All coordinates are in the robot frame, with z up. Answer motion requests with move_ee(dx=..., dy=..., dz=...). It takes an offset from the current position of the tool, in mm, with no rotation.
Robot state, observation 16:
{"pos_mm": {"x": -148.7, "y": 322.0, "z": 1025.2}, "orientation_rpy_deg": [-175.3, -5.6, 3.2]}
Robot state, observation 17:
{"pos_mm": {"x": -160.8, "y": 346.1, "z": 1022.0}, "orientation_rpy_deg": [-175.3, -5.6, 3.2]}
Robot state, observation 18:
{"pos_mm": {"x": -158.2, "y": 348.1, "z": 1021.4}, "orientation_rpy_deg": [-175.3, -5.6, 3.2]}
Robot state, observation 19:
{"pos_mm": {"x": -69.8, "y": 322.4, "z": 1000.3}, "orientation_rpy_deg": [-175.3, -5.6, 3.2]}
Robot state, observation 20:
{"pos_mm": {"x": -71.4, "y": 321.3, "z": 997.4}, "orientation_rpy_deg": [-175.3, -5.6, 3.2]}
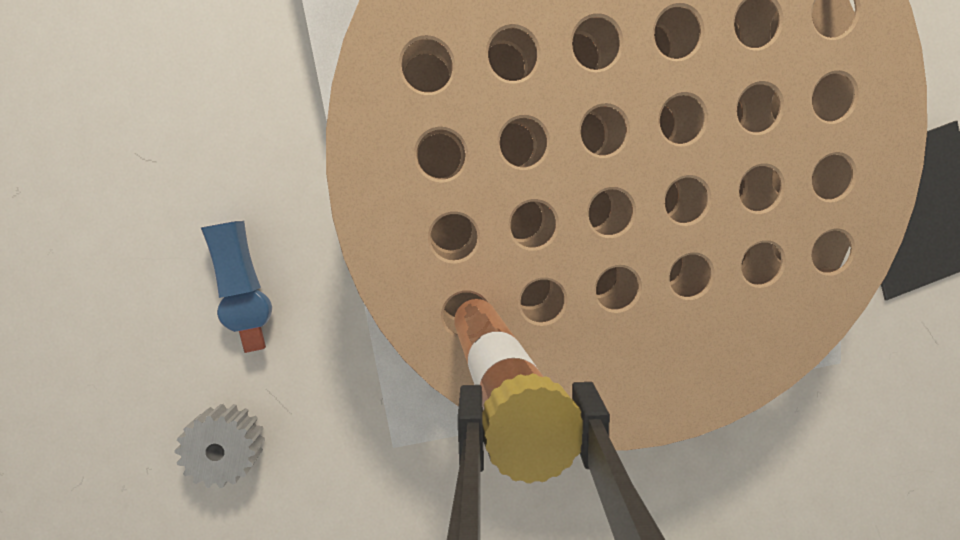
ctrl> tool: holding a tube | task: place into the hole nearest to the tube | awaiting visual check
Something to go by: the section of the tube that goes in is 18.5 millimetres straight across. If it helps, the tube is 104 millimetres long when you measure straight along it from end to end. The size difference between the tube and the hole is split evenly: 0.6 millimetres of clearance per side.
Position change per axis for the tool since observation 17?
{"x": 89.4, "y": -24.8, "z": -24.6}
